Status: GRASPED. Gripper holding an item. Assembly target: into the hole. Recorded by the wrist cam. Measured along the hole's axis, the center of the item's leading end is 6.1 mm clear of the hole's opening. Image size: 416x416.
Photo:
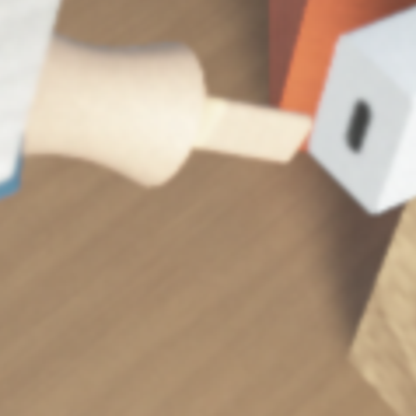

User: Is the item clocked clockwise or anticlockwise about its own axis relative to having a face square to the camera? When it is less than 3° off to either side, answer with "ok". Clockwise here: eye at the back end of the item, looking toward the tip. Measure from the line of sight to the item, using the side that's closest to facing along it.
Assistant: Clockwise
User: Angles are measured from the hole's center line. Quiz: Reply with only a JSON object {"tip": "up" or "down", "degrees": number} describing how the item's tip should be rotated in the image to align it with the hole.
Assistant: {"tip": "up", "degrees": 24.7}
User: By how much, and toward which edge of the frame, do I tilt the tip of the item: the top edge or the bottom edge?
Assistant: 24.7° toward the top edge
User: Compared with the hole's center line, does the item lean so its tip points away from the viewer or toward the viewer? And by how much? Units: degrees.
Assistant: 10.9° away
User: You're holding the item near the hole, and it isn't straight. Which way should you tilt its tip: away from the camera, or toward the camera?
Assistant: toward
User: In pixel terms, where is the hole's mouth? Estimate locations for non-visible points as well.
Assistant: [358, 126]
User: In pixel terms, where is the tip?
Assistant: [296, 138]
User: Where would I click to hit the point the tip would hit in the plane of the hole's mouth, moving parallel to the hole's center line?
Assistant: [357, 114]
